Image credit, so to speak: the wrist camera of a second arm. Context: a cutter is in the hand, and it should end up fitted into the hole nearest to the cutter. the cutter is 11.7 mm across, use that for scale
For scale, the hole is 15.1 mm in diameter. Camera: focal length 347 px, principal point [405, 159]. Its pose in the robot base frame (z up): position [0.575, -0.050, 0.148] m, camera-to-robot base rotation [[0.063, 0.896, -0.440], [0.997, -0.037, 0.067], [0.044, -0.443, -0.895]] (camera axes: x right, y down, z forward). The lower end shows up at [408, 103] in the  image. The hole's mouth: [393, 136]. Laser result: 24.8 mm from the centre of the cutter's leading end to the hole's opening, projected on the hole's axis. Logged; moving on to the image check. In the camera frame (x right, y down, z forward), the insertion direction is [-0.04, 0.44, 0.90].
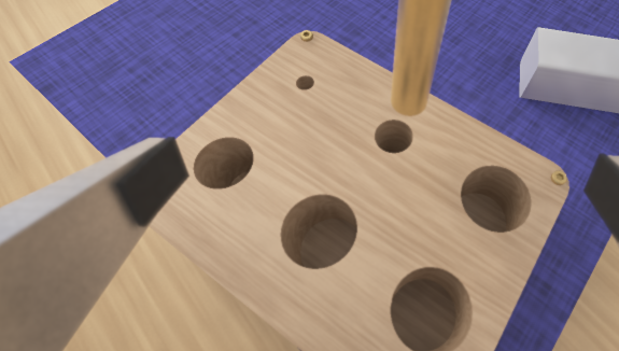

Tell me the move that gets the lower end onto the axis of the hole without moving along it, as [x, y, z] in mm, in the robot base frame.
[-2.3, -4.3, 0.0]
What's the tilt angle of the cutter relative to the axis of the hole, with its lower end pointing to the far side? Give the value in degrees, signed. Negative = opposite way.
-1
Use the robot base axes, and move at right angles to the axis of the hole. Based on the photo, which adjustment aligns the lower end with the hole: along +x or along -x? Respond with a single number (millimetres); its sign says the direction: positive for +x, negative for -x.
-2.3
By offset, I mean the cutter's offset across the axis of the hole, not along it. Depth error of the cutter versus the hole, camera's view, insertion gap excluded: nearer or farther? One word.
nearer
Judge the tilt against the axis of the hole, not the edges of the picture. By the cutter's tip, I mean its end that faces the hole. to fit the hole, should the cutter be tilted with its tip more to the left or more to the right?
right
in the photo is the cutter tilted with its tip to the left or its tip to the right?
left
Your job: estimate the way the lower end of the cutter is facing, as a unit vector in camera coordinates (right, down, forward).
[-0.09, 0.45, 0.89]
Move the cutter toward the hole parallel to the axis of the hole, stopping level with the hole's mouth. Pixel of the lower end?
[405, 140]
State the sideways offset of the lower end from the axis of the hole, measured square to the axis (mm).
4.9 mm
